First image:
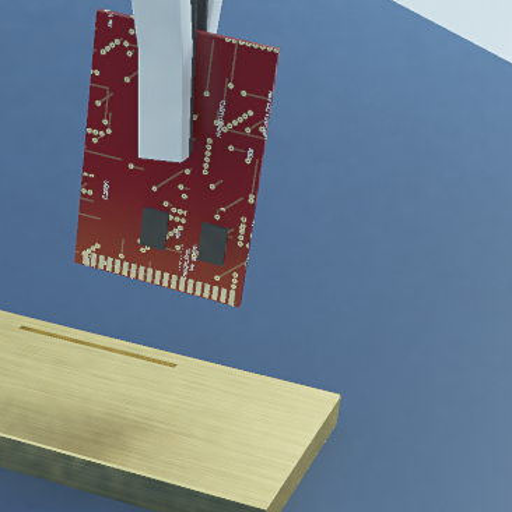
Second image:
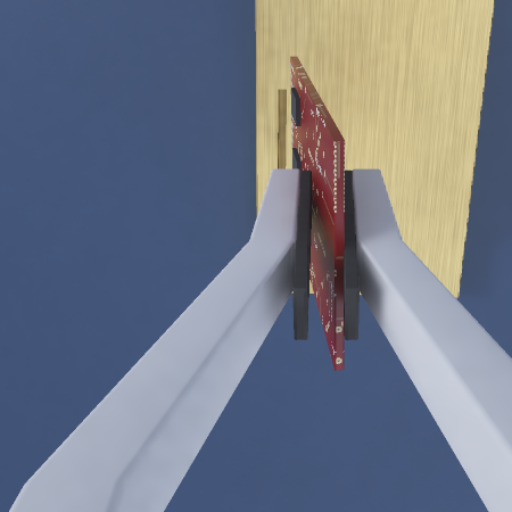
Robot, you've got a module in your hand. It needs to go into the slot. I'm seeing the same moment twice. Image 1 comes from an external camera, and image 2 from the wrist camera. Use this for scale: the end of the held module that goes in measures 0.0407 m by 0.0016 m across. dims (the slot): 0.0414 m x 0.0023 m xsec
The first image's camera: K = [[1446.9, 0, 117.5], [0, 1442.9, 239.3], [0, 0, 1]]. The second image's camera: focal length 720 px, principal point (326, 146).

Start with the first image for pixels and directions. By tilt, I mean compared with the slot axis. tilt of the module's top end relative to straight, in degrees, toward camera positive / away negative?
+9°
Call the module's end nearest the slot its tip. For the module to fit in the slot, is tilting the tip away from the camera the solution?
No
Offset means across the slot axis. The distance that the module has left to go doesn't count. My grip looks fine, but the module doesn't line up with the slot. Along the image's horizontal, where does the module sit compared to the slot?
To the right of it.
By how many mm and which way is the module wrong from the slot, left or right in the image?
12.7 mm right
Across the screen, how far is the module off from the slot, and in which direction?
12.7 mm to the right
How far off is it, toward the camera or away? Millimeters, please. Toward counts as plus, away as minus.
+9.1 mm
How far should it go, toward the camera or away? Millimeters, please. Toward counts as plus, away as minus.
-9.1 mm
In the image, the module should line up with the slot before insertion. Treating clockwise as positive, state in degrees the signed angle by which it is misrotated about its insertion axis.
-2°
